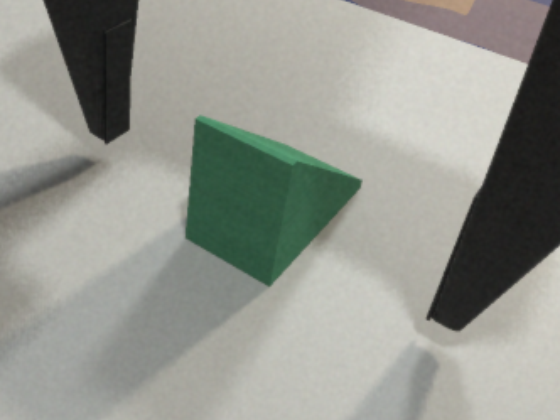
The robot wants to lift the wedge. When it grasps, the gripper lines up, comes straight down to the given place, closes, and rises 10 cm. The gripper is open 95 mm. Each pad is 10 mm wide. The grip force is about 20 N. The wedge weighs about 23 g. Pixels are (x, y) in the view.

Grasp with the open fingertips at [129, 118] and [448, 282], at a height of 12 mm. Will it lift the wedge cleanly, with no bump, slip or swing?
Yes.
